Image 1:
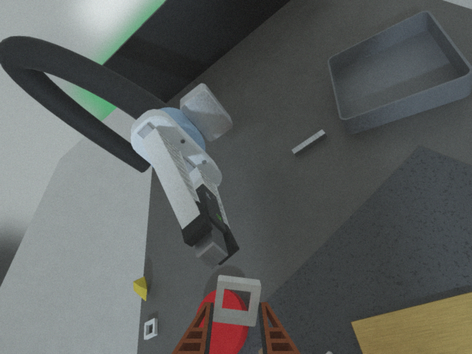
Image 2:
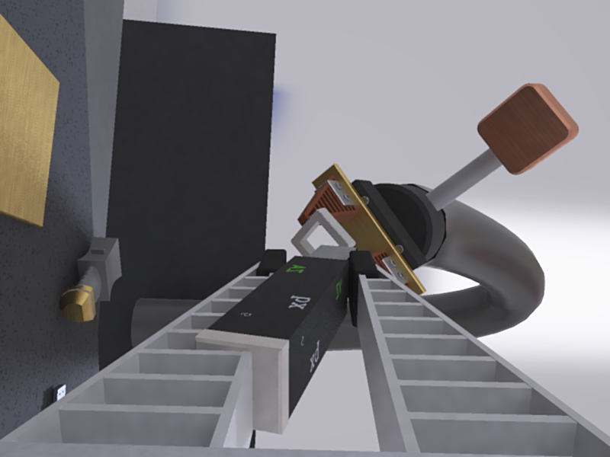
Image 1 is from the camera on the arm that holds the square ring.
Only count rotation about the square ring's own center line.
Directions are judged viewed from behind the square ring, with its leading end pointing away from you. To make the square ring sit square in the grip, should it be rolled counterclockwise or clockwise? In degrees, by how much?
counterclockwise, 8 deg

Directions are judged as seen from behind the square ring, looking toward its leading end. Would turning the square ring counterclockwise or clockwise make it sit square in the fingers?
counterclockwise

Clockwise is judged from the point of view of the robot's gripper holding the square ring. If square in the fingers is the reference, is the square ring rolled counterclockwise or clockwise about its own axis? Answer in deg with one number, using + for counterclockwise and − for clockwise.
-8

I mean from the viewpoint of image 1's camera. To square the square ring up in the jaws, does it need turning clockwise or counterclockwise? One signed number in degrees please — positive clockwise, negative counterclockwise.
-8
